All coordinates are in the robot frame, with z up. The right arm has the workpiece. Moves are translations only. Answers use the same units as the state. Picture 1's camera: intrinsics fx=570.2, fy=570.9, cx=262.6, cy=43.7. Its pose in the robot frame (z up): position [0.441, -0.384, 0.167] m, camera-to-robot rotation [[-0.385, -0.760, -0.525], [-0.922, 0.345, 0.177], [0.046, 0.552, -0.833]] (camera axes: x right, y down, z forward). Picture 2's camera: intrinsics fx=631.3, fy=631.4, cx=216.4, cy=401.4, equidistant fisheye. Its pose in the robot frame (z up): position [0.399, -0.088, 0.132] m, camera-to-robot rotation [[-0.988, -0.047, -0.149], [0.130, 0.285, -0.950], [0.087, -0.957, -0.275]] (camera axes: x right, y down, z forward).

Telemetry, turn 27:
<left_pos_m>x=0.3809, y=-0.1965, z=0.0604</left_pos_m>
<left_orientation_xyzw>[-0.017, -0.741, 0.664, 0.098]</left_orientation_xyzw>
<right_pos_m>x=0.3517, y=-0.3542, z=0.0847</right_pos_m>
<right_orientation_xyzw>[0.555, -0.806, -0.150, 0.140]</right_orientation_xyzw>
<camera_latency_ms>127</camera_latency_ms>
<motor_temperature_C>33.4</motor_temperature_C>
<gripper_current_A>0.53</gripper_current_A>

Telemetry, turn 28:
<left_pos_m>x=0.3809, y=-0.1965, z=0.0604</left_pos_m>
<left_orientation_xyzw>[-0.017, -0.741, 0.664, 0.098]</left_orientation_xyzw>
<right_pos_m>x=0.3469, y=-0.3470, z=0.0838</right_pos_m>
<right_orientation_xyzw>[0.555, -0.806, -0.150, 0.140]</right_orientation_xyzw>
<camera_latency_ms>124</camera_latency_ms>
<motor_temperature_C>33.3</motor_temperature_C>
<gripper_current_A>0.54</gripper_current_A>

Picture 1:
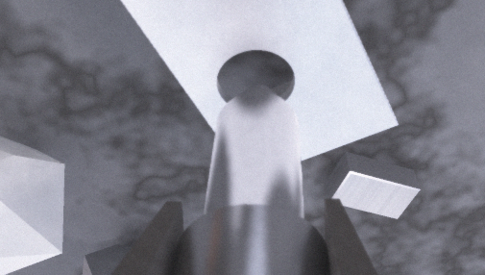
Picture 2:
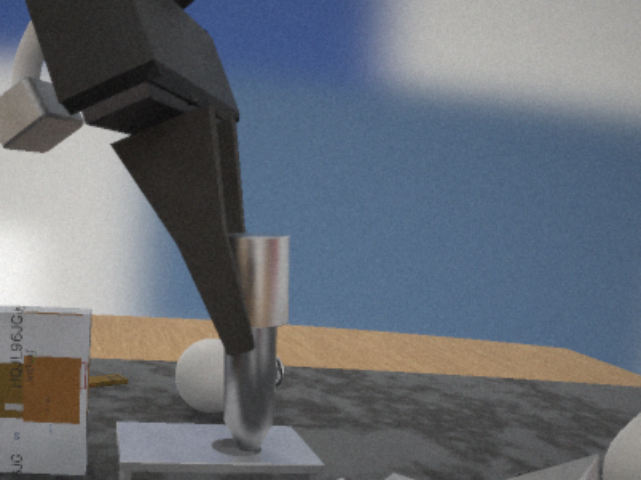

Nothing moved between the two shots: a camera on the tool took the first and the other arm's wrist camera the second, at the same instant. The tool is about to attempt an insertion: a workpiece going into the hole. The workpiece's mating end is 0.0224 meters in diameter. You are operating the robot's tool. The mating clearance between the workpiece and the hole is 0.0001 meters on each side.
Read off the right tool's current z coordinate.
0.0838 m
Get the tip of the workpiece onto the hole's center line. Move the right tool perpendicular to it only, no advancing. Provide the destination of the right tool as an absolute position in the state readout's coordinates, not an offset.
x=0.3521, y=-0.3483, z=0.0838
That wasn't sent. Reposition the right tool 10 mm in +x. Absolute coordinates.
x=0.3569, y=-0.3470, z=0.0838
